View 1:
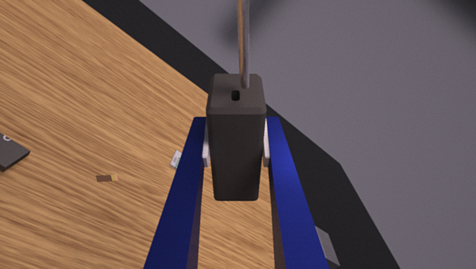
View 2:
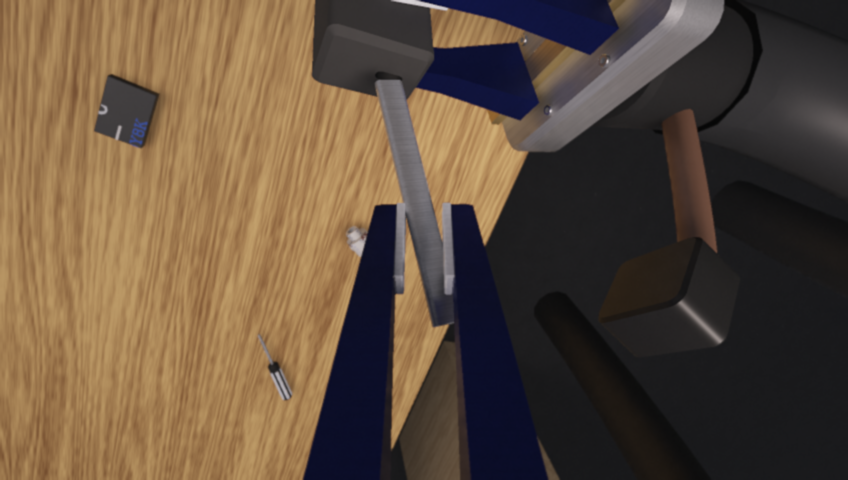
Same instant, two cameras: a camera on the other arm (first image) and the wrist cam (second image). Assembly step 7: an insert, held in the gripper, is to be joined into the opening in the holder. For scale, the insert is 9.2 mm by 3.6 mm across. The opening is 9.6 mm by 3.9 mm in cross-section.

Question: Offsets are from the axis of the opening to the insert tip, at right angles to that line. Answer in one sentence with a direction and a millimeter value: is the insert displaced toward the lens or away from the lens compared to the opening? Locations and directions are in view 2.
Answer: It is displaced 4.3 mm toward the lens.
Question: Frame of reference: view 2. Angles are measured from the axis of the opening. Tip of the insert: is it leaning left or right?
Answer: Left.
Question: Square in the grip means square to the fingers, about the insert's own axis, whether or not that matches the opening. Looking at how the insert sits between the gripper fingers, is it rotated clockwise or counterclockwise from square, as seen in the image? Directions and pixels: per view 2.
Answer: Clockwise
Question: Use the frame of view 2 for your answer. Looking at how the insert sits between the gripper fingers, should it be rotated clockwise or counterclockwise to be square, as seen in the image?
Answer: Counterclockwise
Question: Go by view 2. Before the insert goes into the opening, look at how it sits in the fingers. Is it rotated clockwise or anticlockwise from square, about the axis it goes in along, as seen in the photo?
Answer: It's rotated clockwise from square.
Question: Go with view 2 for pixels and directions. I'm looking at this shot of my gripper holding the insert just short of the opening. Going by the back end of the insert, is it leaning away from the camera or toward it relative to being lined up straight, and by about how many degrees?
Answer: Away from the camera, 7°
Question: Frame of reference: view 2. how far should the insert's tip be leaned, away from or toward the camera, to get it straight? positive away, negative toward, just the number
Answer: +7°
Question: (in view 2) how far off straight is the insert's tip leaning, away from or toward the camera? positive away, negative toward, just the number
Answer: -7°
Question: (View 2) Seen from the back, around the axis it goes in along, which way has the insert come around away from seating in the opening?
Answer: Counterclockwise
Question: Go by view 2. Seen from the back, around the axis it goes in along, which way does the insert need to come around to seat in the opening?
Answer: Clockwise
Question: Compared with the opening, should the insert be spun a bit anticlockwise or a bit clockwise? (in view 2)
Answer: clockwise
